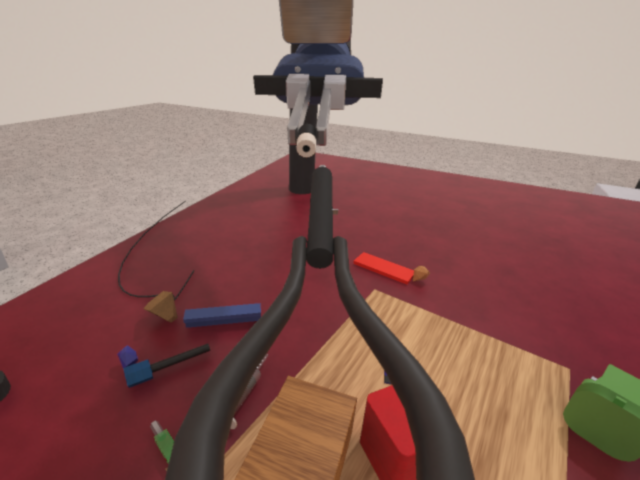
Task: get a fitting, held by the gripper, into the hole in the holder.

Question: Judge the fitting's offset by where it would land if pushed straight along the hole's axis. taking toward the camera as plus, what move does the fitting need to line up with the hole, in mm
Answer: -3.2 mm
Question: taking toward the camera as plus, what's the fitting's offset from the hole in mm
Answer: +3.2 mm
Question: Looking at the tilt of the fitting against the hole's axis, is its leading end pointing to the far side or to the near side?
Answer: far side
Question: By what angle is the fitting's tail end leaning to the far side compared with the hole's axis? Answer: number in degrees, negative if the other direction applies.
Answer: -2.1
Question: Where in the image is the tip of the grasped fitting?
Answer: (322, 168)
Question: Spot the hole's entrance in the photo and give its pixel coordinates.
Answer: (306, 148)
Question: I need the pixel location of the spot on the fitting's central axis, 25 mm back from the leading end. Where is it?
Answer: (321, 192)
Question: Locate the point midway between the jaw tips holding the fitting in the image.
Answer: (319, 240)
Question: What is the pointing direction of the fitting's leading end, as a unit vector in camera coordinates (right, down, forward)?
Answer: [0.02, -0.62, 0.78]
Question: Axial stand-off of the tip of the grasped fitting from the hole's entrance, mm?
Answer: 28.8 mm
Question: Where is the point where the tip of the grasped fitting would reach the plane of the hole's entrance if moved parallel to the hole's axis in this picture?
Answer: (322, 144)
